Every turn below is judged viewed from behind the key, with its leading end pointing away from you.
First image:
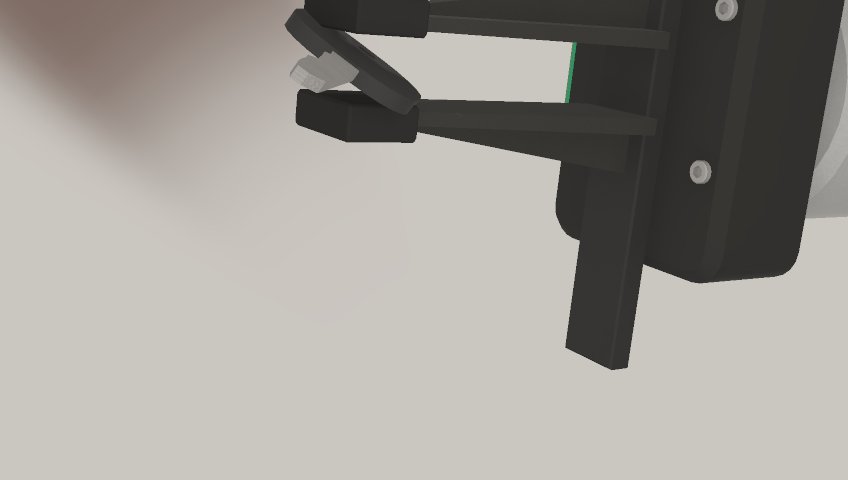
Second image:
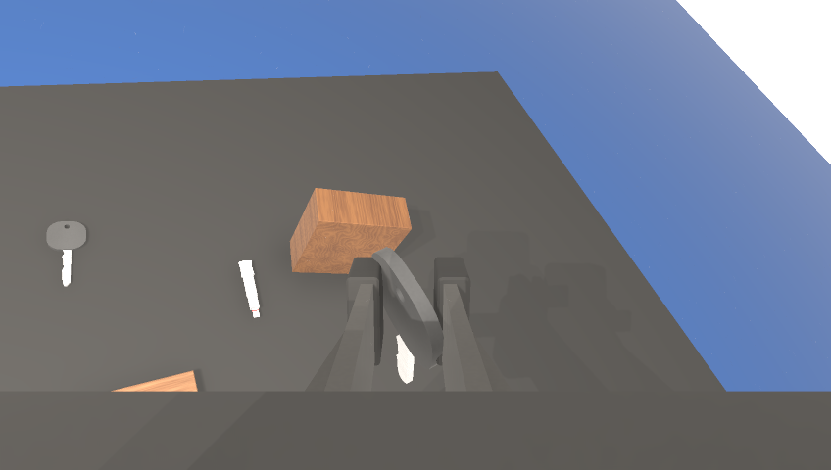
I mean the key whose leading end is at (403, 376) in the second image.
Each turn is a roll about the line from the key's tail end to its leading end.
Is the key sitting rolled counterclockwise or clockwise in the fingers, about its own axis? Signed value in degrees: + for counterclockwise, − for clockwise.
31

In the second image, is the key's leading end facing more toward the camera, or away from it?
away
